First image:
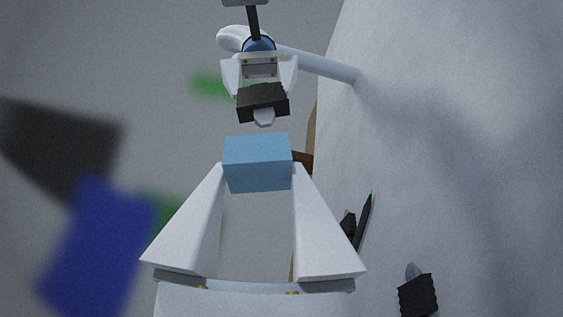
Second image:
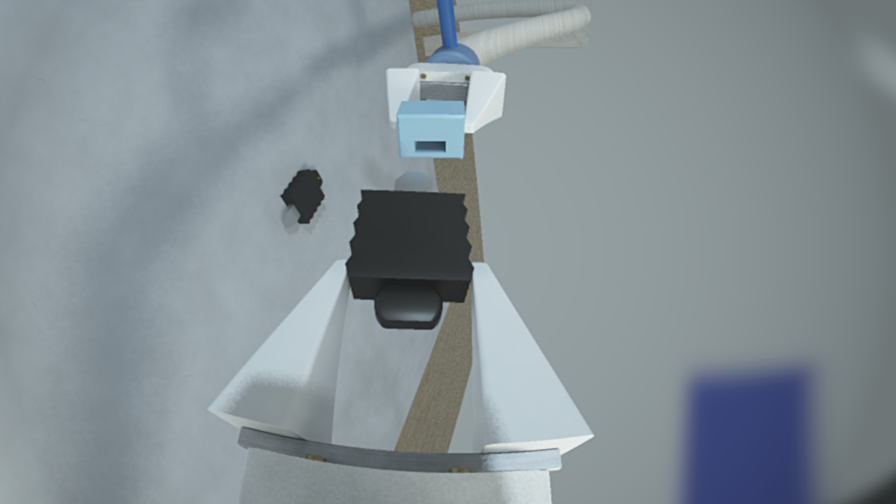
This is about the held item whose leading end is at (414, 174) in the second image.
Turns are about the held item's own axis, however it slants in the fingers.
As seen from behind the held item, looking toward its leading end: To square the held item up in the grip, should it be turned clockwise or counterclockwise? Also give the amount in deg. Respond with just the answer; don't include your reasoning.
5 deg counterclockwise
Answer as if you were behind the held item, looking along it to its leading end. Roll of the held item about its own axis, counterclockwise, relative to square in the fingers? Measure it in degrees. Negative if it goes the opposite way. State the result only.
-5
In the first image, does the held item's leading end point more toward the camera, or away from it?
Toward
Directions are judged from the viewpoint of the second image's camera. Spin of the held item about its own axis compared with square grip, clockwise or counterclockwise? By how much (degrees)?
5 deg clockwise
